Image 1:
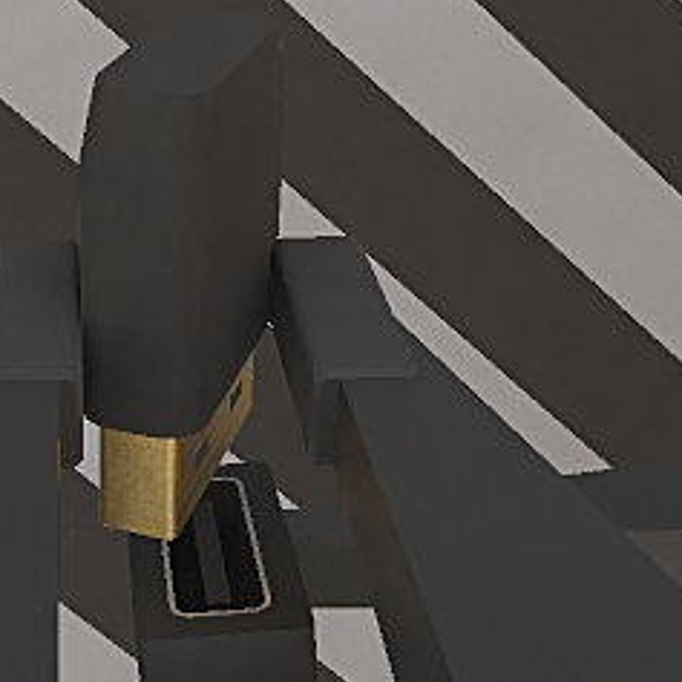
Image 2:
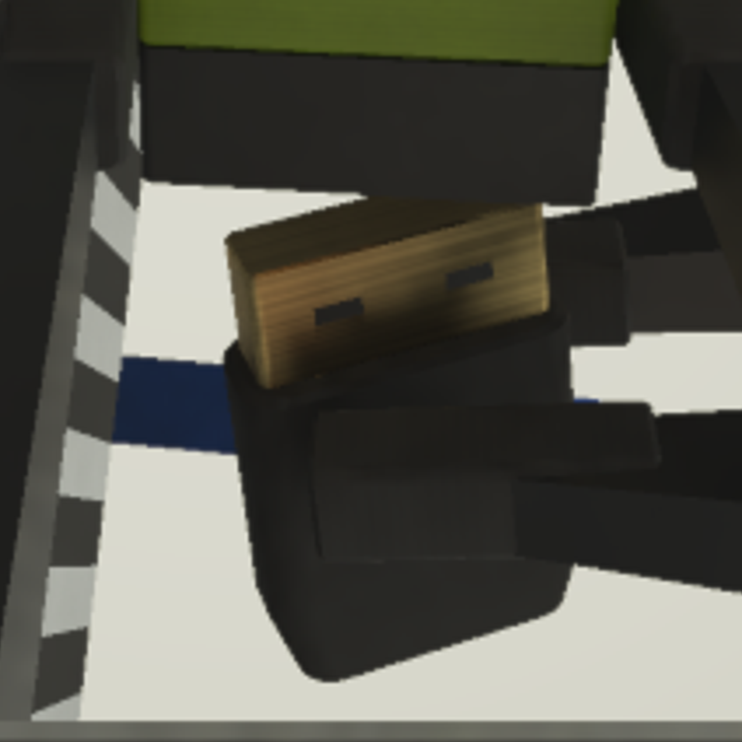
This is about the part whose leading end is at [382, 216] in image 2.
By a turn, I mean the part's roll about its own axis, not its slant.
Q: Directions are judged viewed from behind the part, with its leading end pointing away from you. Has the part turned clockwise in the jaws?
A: yes

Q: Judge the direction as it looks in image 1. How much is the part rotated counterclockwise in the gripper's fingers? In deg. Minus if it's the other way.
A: -22

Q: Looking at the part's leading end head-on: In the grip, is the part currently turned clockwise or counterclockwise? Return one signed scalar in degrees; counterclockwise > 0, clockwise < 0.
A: +22

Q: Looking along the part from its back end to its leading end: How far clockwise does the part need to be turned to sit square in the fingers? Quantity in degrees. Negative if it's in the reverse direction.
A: -22
